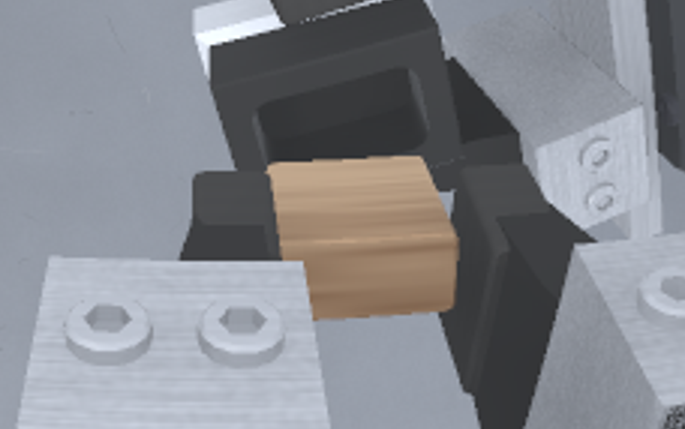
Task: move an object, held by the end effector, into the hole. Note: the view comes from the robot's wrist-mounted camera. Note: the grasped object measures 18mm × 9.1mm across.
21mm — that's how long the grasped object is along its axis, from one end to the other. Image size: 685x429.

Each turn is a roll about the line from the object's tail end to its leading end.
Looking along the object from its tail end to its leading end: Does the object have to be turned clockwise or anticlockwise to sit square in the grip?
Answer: Clockwise
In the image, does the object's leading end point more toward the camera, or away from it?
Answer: Away
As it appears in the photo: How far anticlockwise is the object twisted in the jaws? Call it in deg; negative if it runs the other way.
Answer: 3.5
